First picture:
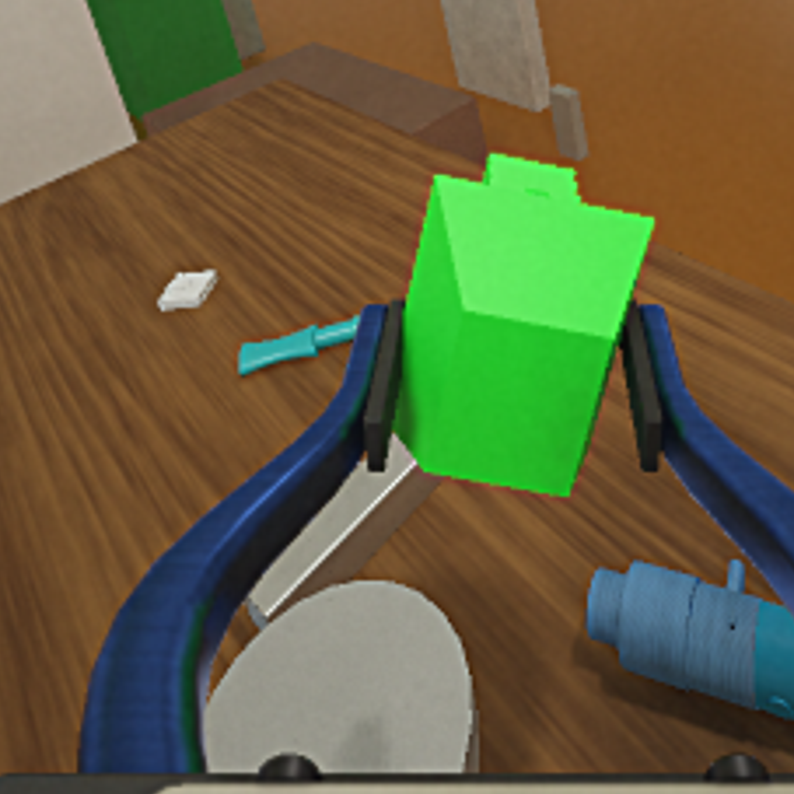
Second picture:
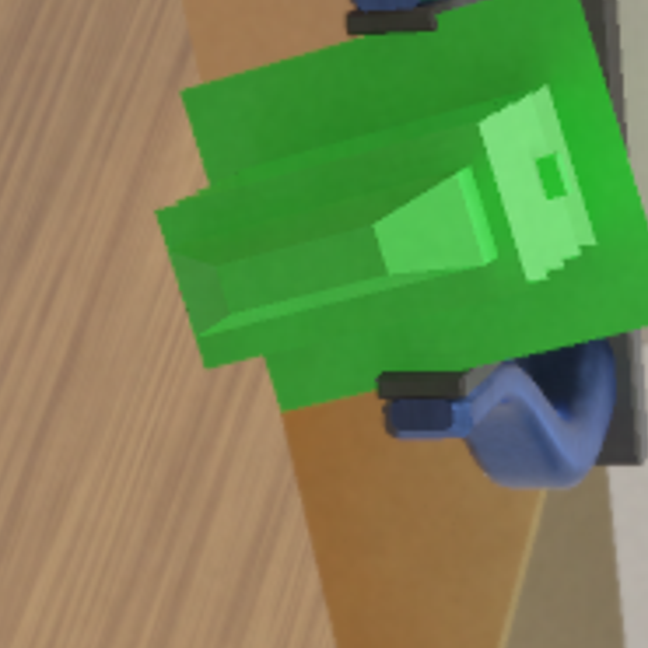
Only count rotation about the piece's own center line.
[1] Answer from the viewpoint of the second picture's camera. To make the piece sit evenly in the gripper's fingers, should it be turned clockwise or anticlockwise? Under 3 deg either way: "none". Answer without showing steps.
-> Clockwise

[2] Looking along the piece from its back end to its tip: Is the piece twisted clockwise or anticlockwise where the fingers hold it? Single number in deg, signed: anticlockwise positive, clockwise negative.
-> -13

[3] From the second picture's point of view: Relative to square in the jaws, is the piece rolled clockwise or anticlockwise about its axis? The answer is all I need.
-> Anticlockwise
